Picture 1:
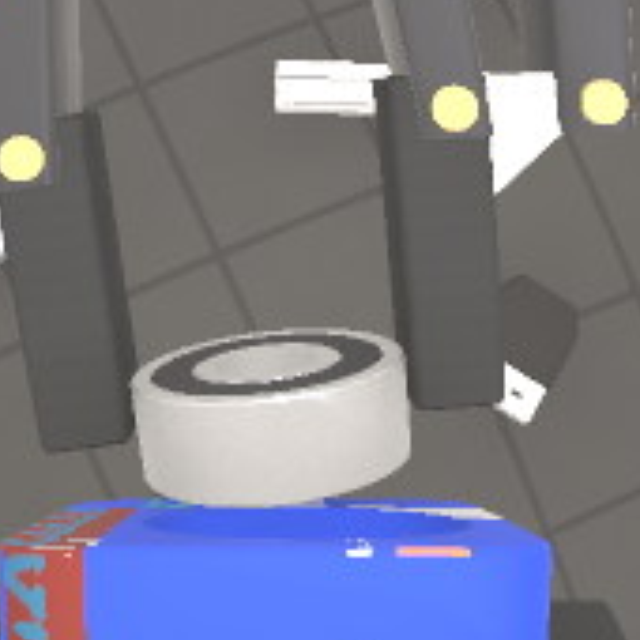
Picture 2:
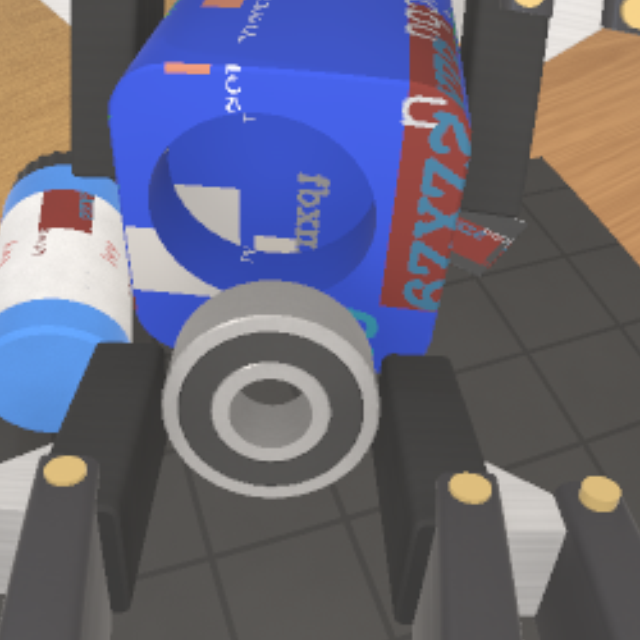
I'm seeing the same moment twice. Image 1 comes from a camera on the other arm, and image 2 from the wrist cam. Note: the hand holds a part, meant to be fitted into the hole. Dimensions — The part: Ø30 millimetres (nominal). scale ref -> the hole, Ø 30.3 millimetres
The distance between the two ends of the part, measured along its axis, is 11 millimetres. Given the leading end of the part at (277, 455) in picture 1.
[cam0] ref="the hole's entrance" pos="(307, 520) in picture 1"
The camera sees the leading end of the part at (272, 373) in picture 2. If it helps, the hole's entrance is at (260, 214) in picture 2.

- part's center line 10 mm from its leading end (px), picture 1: (267, 370)
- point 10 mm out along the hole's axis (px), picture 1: (307, 411)
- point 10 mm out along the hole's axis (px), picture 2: (247, 262)
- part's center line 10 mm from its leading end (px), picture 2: (270, 410)
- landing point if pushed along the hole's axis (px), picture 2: (276, 349)
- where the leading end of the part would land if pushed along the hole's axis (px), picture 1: (277, 499)
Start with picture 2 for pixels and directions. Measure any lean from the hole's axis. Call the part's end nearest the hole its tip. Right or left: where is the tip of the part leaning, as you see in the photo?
left
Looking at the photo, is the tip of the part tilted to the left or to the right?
To the left.
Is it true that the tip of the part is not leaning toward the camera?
Yes
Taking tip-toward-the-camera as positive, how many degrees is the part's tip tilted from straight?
-18 degrees
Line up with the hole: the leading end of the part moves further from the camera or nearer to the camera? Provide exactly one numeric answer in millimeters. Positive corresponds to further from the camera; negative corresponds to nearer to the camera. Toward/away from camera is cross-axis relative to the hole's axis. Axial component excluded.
-24.3
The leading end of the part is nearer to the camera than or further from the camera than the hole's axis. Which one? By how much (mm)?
24.3 mm further
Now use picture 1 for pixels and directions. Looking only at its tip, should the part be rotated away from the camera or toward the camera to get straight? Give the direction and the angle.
Toward the camera, 17°
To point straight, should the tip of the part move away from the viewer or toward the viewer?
toward
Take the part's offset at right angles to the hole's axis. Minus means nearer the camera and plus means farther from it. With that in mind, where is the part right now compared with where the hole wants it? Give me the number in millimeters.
+24.9 mm
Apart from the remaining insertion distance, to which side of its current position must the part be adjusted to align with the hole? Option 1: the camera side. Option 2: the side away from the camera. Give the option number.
1
